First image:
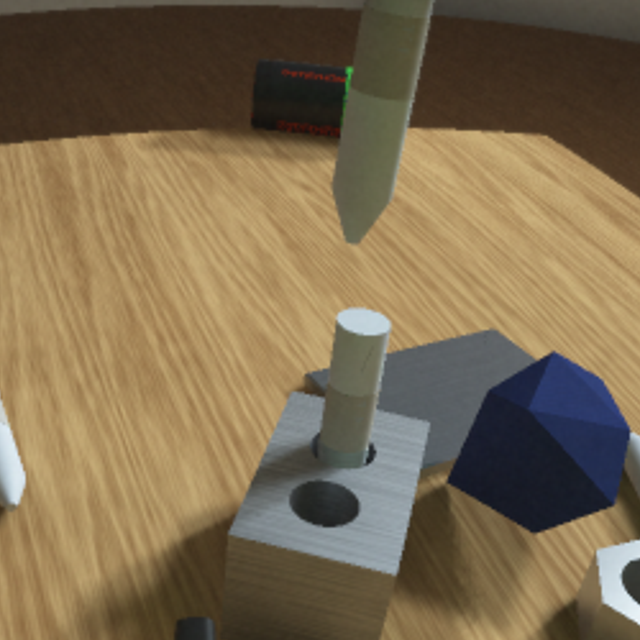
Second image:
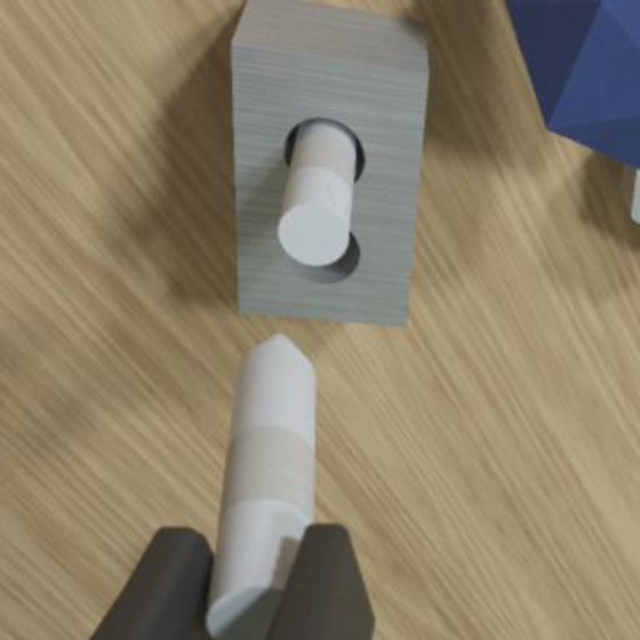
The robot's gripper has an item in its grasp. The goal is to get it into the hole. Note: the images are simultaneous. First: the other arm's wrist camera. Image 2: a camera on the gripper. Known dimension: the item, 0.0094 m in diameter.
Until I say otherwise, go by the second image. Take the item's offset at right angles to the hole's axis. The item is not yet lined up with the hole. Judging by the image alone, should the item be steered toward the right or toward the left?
Toward the right
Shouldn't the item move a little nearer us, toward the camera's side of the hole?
No
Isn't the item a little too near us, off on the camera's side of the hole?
Yes
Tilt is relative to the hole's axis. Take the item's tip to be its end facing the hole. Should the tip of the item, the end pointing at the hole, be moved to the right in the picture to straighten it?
Yes
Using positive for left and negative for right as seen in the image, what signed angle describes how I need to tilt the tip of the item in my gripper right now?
-3°
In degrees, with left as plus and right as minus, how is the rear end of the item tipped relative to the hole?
-3°
